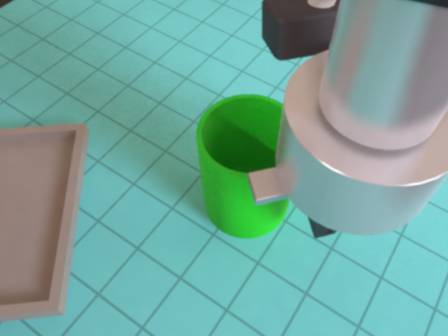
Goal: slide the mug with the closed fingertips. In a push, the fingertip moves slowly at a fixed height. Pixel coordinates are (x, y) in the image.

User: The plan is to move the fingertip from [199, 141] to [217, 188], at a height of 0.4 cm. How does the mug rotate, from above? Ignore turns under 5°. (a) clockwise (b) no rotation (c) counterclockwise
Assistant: c
